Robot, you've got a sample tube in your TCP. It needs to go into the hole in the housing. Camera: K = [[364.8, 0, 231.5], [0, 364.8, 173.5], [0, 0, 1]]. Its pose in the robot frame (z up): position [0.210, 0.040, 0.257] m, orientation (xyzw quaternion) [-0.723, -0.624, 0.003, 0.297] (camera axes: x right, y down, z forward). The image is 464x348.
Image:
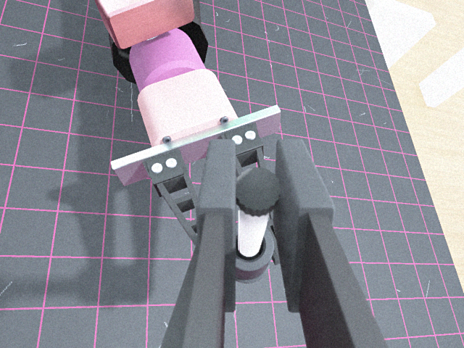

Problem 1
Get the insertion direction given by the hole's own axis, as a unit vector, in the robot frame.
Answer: [0.00, 0.39, -0.92]
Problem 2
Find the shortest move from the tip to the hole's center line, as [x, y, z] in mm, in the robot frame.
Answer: [-1.0, 0.2, 0.1]
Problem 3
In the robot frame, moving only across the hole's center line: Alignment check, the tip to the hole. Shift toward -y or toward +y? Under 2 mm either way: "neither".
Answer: neither
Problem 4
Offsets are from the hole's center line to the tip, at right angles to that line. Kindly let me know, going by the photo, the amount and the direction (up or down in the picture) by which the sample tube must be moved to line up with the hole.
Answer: Up, 1.0 mm
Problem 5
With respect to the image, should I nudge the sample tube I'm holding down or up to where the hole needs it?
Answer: up
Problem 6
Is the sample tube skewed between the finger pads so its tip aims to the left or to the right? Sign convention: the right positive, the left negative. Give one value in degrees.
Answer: 0
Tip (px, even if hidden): (248, 246)
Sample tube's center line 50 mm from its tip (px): (254, 210)
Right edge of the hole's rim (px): (263, 244)
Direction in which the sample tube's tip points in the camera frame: [0.01, 0.38, 0.92]
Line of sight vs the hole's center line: 12 degrees
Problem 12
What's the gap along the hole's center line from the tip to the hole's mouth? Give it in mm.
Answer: Unclear from nearly end-on: roughly 0 to 4 mm. A look from the side would settle it.
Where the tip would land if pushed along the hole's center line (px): (248, 247)
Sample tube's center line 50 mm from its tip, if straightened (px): (254, 210)
